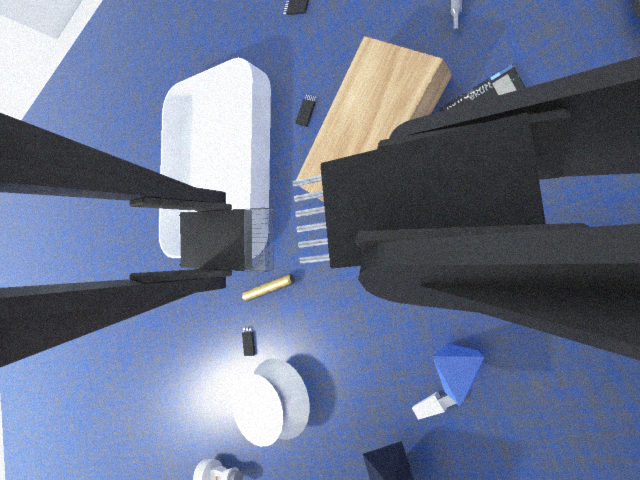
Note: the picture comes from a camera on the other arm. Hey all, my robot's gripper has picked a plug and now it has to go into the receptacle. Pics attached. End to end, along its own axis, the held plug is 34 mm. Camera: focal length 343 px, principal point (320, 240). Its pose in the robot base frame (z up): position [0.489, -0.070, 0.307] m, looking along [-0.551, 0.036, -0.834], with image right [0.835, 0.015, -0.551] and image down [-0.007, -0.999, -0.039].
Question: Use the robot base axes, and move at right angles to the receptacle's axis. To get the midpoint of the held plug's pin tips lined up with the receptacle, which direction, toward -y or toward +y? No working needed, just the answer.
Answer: -y

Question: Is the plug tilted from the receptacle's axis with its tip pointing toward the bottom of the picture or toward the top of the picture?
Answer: Down

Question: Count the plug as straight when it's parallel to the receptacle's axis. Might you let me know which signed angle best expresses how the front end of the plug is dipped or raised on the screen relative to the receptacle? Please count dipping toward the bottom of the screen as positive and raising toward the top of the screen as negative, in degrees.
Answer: +7°

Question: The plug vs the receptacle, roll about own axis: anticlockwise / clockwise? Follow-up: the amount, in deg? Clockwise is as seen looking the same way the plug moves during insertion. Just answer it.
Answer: Clockwise, 2 degrees

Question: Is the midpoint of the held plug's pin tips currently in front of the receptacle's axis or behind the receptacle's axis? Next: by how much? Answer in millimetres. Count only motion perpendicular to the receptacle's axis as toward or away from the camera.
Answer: In front, 28 mm

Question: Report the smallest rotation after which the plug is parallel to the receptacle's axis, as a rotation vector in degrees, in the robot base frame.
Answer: [-1, -1, -7]

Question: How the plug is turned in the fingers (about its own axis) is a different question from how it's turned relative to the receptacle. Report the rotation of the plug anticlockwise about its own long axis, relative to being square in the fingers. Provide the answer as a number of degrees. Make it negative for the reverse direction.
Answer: 32

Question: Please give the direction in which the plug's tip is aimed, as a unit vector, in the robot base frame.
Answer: [-0.99, -0.12, 0.12]

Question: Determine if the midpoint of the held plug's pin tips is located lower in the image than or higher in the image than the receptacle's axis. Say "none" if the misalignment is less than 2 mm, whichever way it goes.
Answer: Higher

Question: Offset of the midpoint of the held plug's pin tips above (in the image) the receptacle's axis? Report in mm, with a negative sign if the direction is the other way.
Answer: 4

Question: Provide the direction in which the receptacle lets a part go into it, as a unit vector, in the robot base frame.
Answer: [-0.99, 0.00, 0.11]
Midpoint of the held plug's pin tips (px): (297, 221)
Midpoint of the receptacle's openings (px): (269, 239)
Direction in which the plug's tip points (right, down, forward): [-0.89, 0.12, 0.44]
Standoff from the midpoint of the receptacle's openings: 26 mm
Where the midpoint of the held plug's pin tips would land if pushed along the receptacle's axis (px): (184, 225)
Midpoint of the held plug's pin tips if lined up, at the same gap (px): (358, 239)
